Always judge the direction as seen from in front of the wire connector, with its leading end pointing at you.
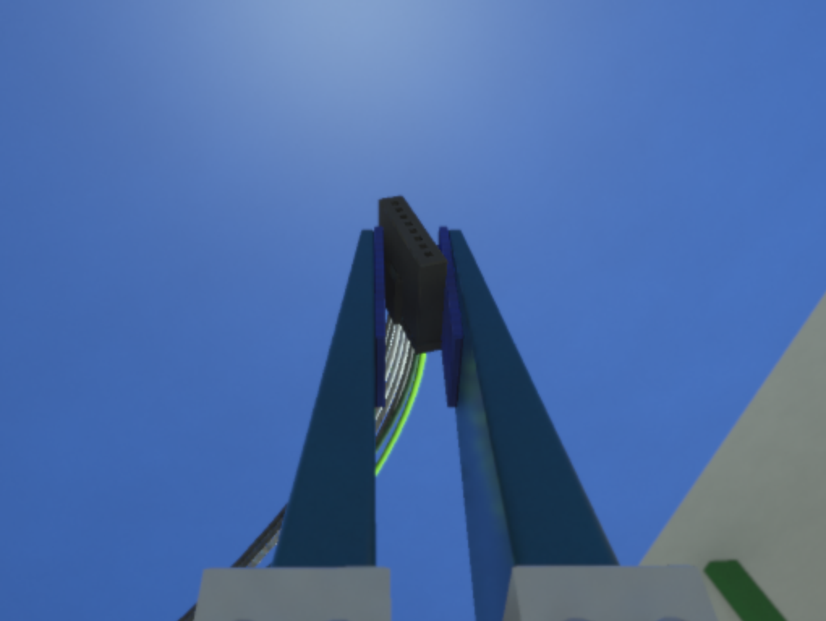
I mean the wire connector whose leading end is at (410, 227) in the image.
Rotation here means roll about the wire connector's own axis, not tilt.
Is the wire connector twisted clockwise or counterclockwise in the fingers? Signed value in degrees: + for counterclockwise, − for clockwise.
17
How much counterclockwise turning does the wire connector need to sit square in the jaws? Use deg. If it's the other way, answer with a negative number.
-17
